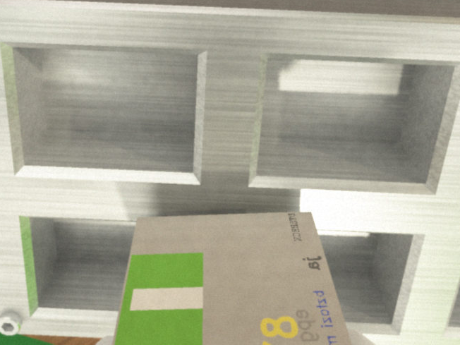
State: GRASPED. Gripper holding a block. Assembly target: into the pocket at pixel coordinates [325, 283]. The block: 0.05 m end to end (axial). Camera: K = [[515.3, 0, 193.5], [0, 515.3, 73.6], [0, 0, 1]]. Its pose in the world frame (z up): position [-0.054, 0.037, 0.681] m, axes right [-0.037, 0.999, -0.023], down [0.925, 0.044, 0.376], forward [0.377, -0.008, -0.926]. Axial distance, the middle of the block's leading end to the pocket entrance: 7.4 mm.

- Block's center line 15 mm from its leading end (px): (228, 316)
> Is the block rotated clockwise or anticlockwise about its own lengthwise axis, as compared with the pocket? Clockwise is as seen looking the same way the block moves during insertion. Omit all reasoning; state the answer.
Anticlockwise
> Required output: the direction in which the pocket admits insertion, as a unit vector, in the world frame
[0.00, 0.00, -1.00]
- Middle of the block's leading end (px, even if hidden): (226, 263)
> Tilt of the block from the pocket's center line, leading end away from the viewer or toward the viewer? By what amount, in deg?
0 deg
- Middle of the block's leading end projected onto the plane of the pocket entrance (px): (224, 241)
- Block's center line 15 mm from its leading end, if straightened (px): (228, 316)
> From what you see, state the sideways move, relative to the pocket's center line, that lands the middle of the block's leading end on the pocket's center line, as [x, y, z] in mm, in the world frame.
[11.6, 25.9, 0.0]
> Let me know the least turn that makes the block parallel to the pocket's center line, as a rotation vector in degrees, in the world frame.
[0, 0, 0]
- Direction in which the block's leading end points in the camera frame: [0.02, -0.38, 0.93]
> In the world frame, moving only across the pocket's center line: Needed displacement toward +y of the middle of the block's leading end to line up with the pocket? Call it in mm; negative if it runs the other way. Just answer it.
26
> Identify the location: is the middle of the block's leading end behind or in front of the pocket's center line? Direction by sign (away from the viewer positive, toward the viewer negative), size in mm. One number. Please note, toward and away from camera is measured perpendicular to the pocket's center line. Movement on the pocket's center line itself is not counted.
-17
